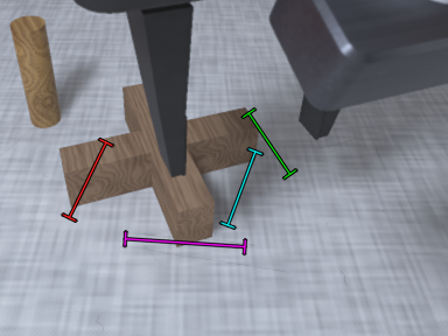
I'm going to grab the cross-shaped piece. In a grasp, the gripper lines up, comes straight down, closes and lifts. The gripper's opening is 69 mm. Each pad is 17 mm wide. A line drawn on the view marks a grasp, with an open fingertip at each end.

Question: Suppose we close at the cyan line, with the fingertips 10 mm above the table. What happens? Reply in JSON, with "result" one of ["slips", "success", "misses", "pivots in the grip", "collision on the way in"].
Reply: {"result": "collision on the way in"}
